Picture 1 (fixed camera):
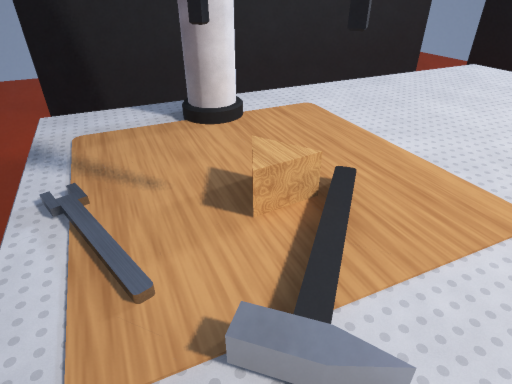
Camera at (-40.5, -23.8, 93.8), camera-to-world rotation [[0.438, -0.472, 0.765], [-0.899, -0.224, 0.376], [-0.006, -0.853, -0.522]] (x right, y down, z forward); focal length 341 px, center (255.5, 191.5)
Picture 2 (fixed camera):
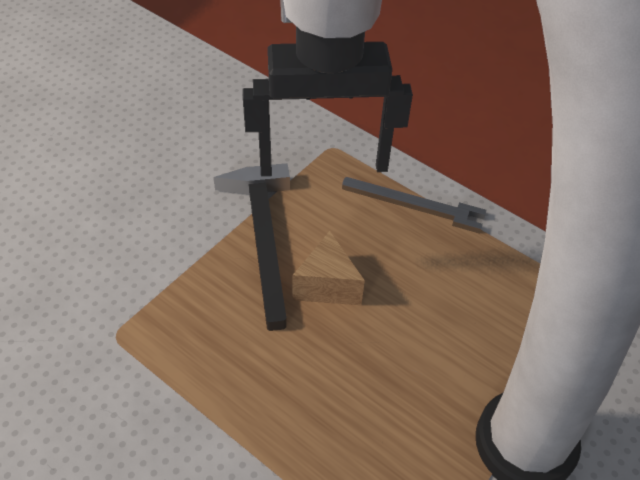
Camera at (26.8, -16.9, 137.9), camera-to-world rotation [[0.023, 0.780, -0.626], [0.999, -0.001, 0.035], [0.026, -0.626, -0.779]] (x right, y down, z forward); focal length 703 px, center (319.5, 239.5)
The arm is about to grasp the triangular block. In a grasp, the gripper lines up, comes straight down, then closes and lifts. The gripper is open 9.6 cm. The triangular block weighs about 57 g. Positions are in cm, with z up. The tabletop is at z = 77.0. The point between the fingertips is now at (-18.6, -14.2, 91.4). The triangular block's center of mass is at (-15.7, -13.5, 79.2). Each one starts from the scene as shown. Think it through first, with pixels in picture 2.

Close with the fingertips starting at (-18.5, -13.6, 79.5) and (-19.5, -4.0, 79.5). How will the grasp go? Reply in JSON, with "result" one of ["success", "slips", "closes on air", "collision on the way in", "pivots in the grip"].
Open fingertips: (327, 251) and (416, 243)
Their height above the table: 2.5 cm
Way in: a finger hits the triangular block at (319, 243).
Answer: {"result": "collision on the way in"}

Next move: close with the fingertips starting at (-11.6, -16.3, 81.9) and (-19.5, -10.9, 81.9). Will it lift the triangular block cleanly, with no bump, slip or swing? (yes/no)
Open fingertips: (301, 293) and (353, 229)
Their height above the table: 4.9 cm
Way in: clear.
Between the pads: nothing. They close 0.4 cm short of it.
Answer: no
